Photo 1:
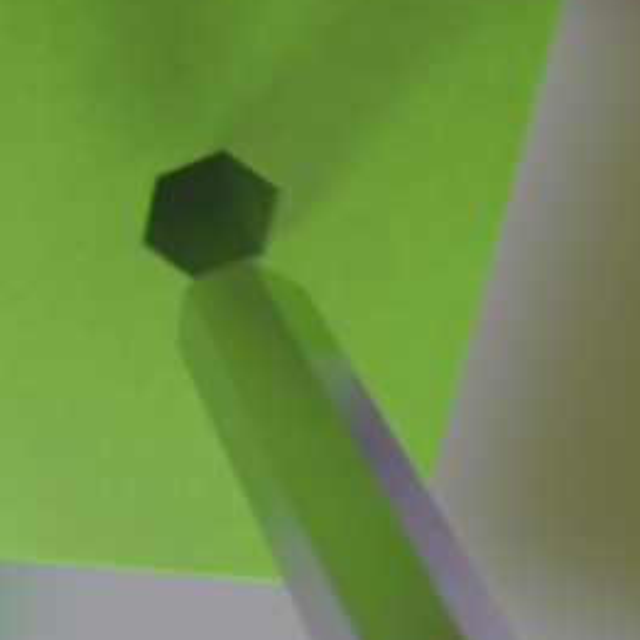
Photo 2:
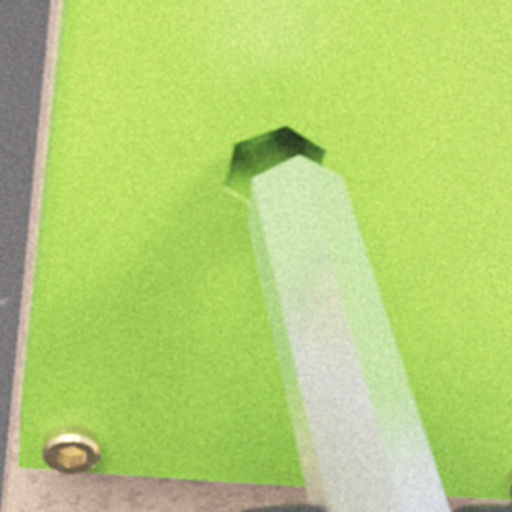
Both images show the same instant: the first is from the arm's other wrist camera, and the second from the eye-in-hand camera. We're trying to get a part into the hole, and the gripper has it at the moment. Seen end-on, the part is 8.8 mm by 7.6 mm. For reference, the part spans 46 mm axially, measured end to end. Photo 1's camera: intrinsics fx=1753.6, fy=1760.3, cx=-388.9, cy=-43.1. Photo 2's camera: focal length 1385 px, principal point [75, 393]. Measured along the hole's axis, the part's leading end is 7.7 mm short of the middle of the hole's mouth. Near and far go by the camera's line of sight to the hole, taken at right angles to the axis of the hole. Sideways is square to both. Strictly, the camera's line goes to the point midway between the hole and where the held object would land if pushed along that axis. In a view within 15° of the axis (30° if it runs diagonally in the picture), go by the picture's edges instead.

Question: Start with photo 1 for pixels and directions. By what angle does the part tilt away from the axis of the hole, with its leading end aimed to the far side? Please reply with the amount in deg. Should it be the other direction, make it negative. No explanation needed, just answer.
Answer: -2
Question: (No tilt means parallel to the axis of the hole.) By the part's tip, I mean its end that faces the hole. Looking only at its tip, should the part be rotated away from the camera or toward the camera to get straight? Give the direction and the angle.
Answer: Away from the camera, 2°
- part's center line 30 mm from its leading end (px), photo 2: [359, 439]
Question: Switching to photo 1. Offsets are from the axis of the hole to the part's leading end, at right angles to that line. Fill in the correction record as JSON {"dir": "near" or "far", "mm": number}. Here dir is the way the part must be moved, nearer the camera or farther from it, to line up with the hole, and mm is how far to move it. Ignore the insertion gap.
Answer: {"dir": "near", "mm": 2.2}
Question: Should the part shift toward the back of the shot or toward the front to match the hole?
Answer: Toward the front
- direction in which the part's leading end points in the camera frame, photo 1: [0.04, -0.37, 0.93]
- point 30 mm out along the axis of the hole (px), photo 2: [314, 412]
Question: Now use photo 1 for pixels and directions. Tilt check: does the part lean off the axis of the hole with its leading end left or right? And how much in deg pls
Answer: right, 4 degrees
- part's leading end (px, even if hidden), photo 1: [238, 312]
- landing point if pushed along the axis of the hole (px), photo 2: [283, 142]
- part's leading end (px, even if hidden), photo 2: [293, 196]
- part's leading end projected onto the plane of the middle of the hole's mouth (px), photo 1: [199, 256]
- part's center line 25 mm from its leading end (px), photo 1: [383, 588]
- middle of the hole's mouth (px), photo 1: [211, 215]
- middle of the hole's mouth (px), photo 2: [275, 170]
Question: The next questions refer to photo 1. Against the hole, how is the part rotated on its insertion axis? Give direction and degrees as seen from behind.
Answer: Anticlockwise 6°
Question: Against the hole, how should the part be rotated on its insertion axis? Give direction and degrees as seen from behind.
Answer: Clockwise 6°
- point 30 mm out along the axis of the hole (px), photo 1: [401, 474]
